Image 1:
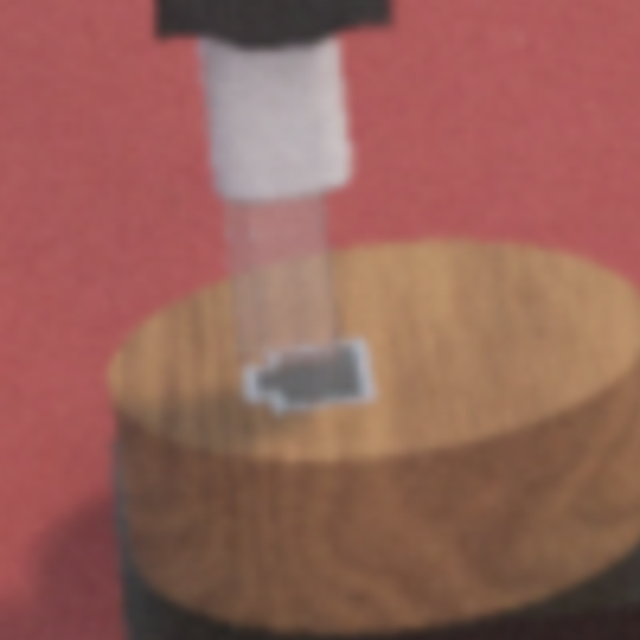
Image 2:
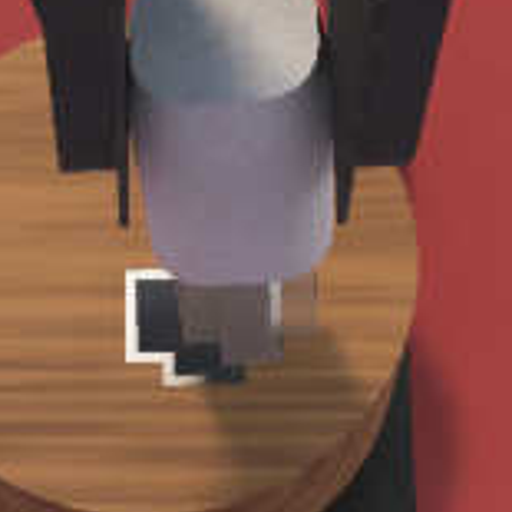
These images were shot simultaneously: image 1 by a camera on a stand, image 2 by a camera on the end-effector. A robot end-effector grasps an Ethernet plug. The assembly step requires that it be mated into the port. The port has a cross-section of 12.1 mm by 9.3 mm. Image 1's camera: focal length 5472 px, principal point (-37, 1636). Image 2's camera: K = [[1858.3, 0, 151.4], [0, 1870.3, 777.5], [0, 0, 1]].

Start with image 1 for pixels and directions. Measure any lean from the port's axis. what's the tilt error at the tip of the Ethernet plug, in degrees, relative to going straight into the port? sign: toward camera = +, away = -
+5°
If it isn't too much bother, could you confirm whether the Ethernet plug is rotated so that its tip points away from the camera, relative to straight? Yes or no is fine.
No
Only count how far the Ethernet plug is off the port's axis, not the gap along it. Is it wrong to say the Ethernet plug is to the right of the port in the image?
Yes
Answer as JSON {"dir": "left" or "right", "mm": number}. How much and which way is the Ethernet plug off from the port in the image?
{"dir": "left", "mm": 1.5}
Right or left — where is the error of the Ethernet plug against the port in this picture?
Left
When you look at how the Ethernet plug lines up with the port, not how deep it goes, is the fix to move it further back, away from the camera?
Yes
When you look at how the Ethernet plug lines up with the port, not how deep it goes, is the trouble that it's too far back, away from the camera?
No
